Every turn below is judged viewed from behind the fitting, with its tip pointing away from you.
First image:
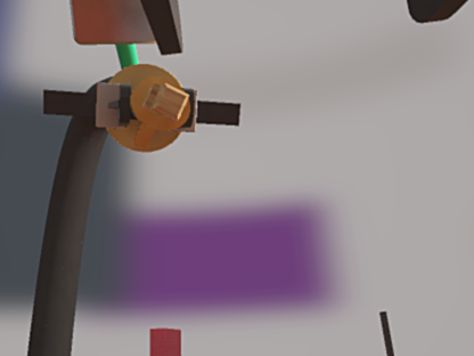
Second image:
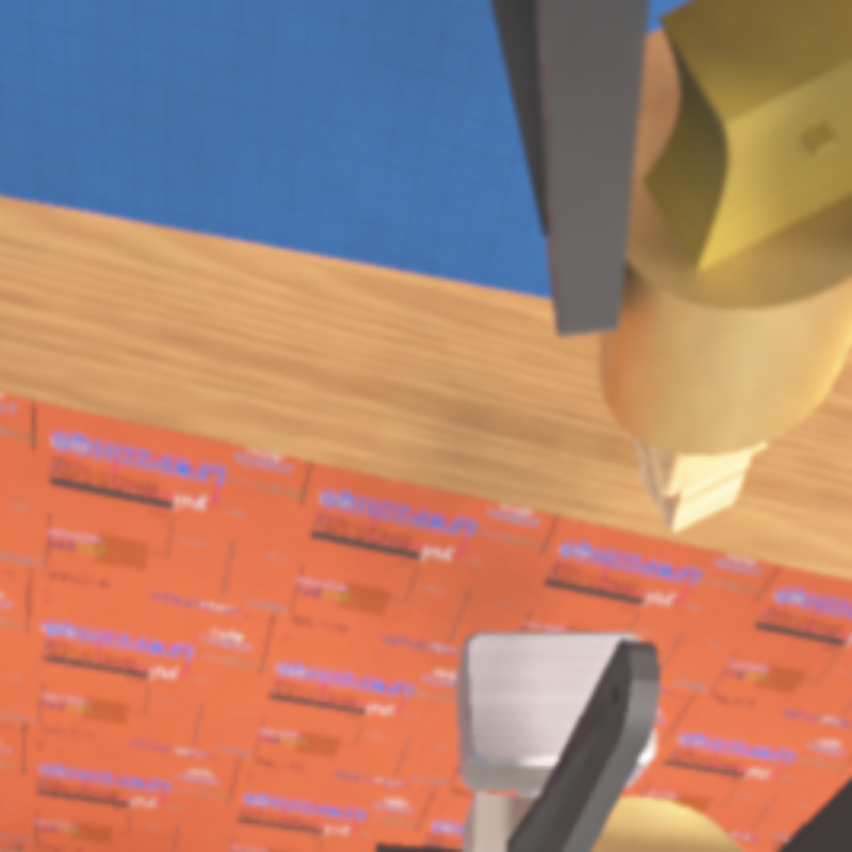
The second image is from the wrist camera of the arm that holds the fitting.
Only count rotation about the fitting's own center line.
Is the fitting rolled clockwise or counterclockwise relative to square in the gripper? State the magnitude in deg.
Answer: Counterclockwise, 21°
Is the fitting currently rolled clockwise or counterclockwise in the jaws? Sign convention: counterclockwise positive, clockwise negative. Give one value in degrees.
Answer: 21
